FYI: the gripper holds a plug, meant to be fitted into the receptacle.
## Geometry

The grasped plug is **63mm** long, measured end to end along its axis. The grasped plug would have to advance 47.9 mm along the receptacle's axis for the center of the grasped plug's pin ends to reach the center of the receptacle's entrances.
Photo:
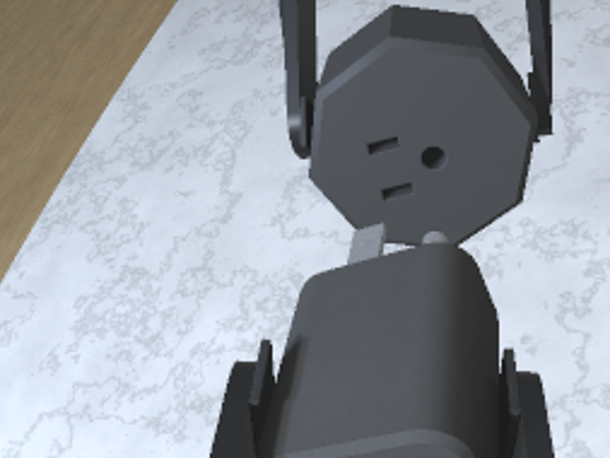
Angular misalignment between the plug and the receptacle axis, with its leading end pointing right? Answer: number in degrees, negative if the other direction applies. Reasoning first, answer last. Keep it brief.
Leading end at (407, 247)
50 mm back along its center line: (382, 439)
If it were straight, that would be at (404, 408)
The difference has a component of 22.5 px left
At about 6.72 px/mm, that's 22.5 / 6.72 = 3.3 mm
Its tail end leans asin(3.3 / 50) = 4° that way, so its leading end points right
So: 4
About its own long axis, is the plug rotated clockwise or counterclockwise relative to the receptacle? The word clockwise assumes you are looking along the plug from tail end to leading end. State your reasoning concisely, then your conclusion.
Across its leading end, its midline runs from (368, 258) to (446, 236)
Matched to the receptacle, that would run from (367, 255) to (447, 240)
So it's rolled about 6° counterclockwise
So: Counterclockwise
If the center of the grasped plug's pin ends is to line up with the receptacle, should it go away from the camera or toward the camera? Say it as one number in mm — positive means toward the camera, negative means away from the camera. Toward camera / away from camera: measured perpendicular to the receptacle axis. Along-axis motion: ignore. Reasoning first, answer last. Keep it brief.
Leading end at (407, 247), receptacle at (411, 164)
Gap along the axis ≈ 47.9 mm
Pushed straight in, it lands at (408, 155)
Its miss has a component of 9.0 px toward the camera
Scale that way ≈ 3.77 px/mm
Offset = 9.0 / 3.77 = 2.4 mm
So: -2.4
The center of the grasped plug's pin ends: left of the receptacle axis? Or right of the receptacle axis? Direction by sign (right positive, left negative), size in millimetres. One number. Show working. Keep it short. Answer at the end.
Leading end at (407, 247), receptacle at (411, 164)
Gap along the axis ≈ 47.9 mm
Pushed straight in, it lands at (408, 155)
Its miss has a component of 2.9 px left
Scale that way ≈ 4.08 px/mm
Offset = 2.9 / 4.08 = 0.7 mm
So: -0.7
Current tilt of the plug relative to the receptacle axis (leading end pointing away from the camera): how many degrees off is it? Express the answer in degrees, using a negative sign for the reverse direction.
-7
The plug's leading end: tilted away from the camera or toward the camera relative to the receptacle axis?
Toward
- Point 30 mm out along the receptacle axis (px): (410, 218)
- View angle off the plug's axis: 36°
